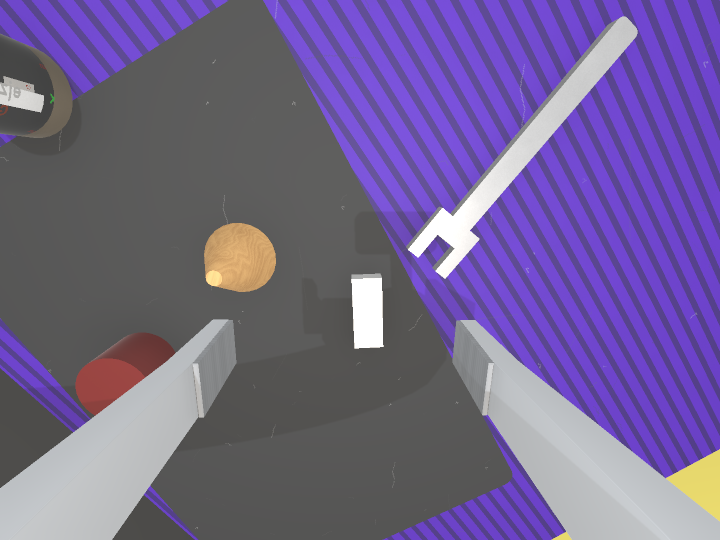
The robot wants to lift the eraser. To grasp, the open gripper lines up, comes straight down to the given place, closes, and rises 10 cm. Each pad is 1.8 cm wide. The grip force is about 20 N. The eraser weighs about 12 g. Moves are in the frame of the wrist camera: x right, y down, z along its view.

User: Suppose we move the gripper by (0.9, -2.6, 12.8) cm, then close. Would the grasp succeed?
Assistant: Yes.
